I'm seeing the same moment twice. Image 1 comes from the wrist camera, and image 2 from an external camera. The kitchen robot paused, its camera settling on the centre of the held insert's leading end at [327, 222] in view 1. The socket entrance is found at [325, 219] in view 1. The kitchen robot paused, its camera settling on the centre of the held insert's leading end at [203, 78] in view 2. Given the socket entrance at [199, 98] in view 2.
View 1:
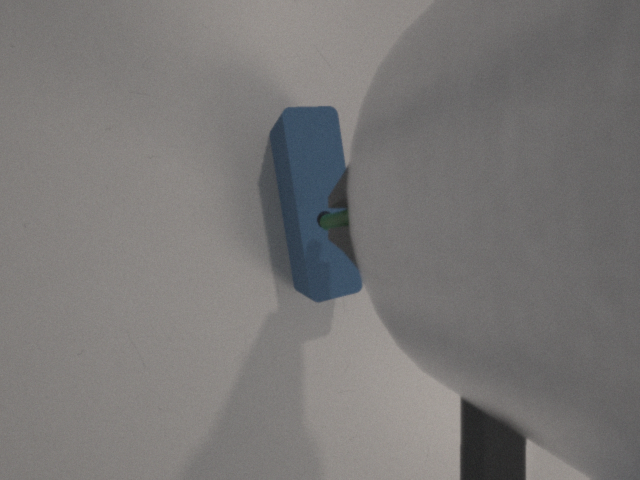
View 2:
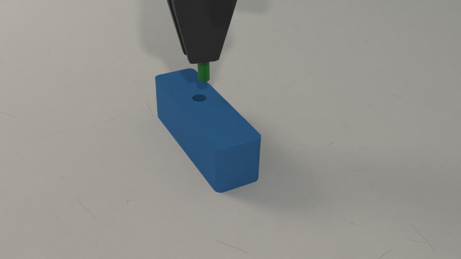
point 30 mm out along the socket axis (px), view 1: [352, 216]
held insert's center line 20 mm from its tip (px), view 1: [347, 218]
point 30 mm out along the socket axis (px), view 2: [198, 54]
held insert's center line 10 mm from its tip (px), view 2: [203, 64]
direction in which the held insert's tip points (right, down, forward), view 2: [-0.01, 0.80, 0.60]
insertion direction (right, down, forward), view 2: [-0.02, 0.83, 0.56]
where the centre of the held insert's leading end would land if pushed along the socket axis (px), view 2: [204, 95]
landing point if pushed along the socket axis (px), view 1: [318, 223]

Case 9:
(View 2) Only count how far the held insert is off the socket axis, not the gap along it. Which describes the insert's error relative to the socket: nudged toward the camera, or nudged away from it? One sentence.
It's nudged away from the camera.

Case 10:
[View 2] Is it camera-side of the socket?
No.

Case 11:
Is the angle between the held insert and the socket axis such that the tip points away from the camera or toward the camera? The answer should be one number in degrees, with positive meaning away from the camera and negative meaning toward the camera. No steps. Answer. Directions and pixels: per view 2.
2.6

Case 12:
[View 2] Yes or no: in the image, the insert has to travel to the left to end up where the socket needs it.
Yes

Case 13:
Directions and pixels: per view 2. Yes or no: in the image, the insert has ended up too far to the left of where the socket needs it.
No

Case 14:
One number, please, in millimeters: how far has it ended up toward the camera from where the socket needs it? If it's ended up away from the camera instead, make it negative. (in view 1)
+3.9 mm

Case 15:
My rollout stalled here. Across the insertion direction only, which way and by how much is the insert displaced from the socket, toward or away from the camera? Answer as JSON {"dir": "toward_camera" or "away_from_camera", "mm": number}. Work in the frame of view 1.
{"dir": "toward_camera", "mm": 3.9}
